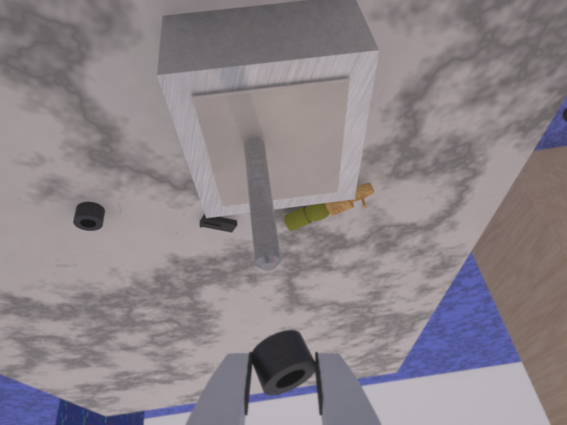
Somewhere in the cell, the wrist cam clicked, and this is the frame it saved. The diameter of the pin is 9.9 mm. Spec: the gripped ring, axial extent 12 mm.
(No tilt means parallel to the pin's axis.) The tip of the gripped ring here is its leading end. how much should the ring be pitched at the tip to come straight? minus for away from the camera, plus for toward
+8°

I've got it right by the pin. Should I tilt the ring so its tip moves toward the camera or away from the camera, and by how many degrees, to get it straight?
Tip toward the camera, 8°

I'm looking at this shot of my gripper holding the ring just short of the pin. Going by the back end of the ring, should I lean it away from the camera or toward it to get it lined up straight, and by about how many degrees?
Away from the camera, 8°

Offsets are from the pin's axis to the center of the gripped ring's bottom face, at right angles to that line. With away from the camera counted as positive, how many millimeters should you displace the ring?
-2 mm

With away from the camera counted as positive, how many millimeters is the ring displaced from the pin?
2 mm

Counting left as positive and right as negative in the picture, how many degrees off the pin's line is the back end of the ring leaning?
-17°

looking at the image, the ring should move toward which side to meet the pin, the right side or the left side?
the right side
